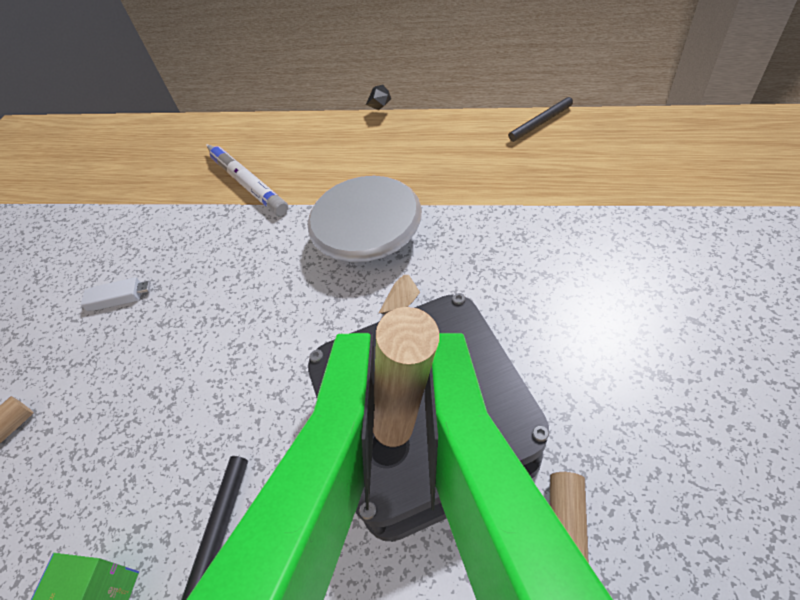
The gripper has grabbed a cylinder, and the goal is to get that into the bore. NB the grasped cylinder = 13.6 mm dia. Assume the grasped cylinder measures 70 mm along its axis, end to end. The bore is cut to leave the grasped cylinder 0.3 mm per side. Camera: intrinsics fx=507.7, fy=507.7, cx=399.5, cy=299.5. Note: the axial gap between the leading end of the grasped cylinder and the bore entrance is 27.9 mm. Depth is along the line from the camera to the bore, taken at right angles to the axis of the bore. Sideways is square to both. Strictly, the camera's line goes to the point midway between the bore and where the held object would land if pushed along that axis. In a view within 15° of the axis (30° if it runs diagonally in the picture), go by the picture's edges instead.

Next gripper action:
Tilt the cylinder's top 8 degrees left and 11 degrees away from the camera, pivoting on its lower end. Shift the cylinder 4 mm left and 6 mm away from the camera. Then slide it straight in.
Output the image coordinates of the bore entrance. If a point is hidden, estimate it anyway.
(387, 446)
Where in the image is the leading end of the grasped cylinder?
(392, 425)
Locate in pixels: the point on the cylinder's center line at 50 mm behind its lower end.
(402, 369)
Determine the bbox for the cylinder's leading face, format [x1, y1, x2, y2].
[372, 406, 413, 446]
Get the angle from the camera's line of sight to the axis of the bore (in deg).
23 degrees
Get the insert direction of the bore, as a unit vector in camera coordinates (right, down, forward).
[0.13, 0.60, 0.79]
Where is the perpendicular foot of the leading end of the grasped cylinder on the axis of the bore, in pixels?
(375, 415)
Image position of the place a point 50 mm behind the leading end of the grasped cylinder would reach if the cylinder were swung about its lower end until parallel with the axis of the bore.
(365, 347)
